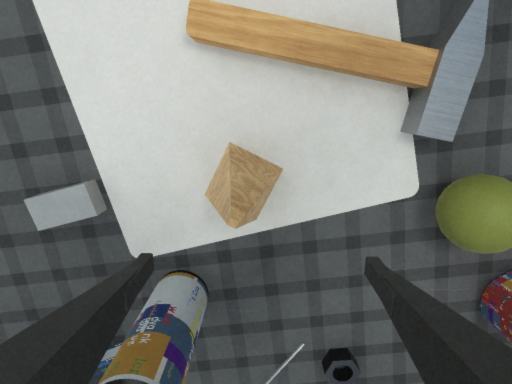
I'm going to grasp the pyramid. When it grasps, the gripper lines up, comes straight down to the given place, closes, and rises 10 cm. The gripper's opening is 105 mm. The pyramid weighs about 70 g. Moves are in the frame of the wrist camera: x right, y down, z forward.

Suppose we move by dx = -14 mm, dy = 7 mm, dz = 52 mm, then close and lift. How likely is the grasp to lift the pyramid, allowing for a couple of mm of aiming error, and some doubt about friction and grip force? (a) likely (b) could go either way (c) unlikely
c

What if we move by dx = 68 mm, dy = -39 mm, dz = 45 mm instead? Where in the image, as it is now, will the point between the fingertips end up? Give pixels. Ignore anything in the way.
(364, 186)

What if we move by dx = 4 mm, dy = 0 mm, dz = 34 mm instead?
(265, 250)

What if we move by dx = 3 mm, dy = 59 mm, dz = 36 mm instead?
(262, 346)

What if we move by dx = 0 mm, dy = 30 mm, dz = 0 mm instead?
(258, 324)
